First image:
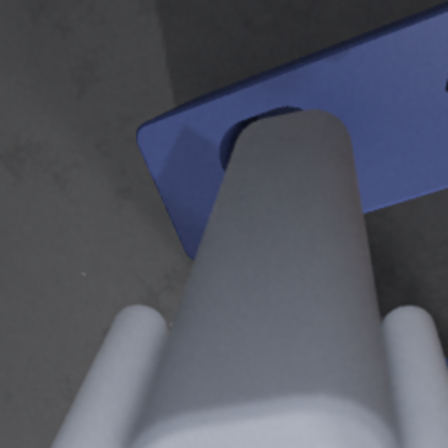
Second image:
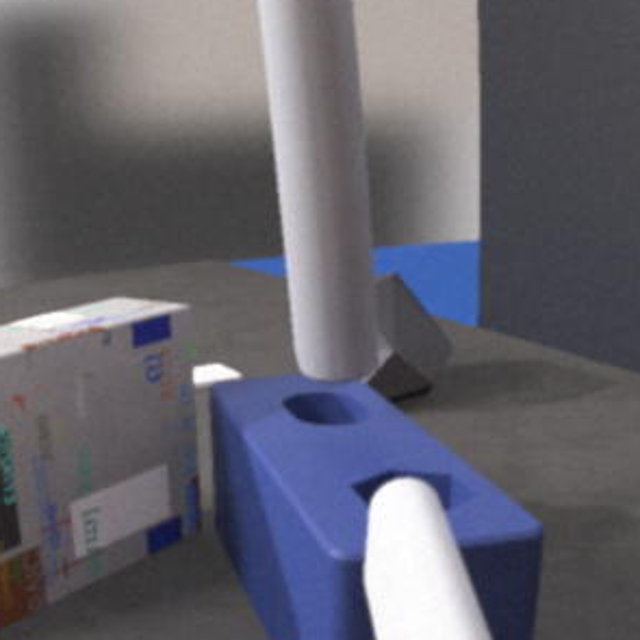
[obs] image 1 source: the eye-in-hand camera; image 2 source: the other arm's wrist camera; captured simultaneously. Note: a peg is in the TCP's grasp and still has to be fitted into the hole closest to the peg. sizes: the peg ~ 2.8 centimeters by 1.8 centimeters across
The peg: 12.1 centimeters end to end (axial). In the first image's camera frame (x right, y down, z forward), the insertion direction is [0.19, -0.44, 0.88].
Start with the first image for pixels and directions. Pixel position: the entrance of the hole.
(271, 150)
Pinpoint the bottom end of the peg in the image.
(293, 151)
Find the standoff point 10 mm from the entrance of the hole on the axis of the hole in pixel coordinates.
(261, 158)
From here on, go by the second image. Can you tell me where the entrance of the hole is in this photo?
(325, 408)
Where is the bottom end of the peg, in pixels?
(336, 359)
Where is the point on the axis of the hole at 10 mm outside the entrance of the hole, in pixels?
(325, 368)
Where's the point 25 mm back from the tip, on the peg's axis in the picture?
(328, 256)
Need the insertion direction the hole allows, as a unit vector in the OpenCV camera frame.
[0.04, 0.92, 0.38]
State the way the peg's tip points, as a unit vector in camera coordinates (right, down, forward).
[0.12, 0.84, 0.53]
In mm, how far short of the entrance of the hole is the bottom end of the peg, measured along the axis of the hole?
14.4 mm
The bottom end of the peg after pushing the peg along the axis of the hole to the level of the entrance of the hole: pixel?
(337, 418)
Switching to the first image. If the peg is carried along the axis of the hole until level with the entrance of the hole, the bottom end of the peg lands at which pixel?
(304, 138)
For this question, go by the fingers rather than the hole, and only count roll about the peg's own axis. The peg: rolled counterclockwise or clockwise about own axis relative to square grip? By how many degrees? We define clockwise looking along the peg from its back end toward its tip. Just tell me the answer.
11.3° counterclockwise
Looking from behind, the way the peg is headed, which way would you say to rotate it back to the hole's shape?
Counterclockwise.
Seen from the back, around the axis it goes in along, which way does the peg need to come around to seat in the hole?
Counterclockwise
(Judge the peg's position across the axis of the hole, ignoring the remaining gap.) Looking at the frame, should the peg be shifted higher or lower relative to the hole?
Lower
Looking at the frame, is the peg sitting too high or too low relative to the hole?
Too high
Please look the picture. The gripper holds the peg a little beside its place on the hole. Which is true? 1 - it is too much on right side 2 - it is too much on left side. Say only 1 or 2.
1
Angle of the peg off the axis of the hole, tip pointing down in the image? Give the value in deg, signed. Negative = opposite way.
-2.8
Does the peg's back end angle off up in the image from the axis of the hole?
no
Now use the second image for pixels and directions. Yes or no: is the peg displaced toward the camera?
Yes
